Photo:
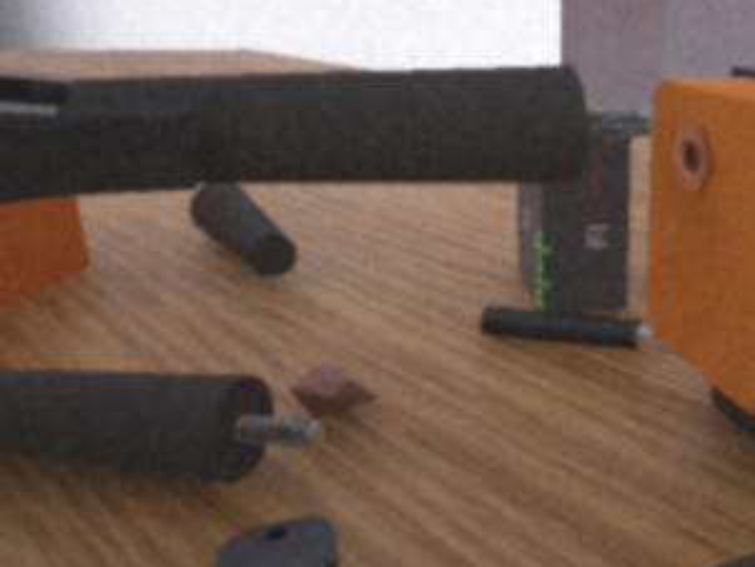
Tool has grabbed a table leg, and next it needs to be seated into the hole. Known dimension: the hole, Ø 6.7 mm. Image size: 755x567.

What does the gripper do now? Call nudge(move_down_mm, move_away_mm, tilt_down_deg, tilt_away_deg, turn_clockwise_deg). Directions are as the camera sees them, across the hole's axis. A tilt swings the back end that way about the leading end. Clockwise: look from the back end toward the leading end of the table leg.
nudge(7.4, -5.9, 1, -3, 0)
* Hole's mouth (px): (689, 157)
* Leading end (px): (646, 123)
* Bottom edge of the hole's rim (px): (689, 173)
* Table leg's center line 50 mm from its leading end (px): (393, 127)
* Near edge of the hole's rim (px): (697, 157)
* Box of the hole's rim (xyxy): [681, 141, 697, 173]
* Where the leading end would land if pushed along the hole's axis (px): (673, 122)
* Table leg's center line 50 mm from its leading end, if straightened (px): (396, 131)
